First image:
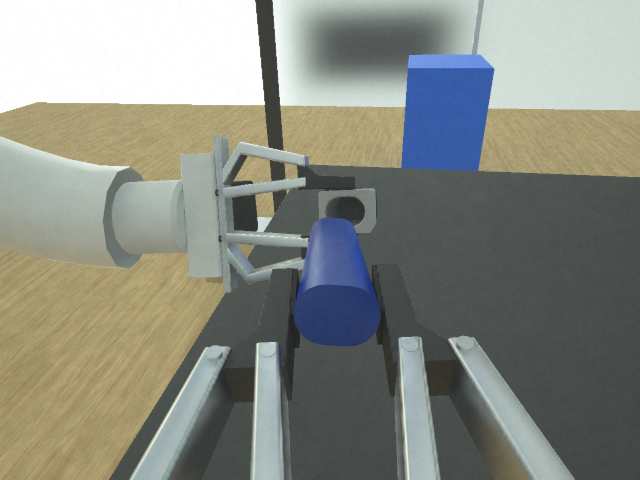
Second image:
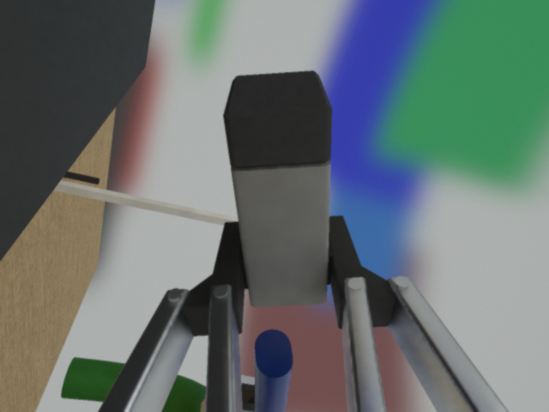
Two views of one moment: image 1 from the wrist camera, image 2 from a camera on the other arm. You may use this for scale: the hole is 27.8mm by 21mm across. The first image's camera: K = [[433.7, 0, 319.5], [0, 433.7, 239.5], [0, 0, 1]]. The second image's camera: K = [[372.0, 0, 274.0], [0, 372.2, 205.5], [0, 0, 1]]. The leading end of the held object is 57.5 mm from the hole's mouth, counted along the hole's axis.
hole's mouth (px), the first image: (344,211)
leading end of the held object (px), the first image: (333,234)
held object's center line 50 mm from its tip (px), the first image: (334,256)
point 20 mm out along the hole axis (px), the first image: (341,213)
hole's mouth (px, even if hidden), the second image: (286,271)
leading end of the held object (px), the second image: (273,352)
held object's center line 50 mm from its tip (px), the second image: (270,389)
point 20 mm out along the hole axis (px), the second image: (288,302)
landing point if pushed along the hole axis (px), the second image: (265,272)
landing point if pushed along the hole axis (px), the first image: (345,225)
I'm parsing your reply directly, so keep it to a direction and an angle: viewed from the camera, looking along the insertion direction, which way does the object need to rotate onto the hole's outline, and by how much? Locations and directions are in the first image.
counterclockwise 6°
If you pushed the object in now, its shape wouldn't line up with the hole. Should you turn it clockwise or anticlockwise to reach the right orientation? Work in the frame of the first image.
Turn it anticlockwise.
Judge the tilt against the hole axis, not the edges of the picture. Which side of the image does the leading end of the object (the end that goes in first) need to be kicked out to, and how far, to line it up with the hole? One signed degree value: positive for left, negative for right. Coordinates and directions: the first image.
-9°
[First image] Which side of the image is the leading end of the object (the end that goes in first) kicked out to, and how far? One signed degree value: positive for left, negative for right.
9°
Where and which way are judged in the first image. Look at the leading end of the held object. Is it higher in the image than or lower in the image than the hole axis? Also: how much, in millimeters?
lower, 9 mm
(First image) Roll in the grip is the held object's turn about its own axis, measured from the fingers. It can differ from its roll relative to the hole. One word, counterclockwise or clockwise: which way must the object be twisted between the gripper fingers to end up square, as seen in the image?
counterclockwise
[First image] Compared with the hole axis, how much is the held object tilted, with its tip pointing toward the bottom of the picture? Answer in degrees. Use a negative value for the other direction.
-5
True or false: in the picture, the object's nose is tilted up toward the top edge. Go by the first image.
True
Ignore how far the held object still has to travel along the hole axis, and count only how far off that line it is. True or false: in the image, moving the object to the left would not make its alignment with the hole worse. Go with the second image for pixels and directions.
False
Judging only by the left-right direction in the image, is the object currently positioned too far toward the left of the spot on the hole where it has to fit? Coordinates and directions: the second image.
Yes
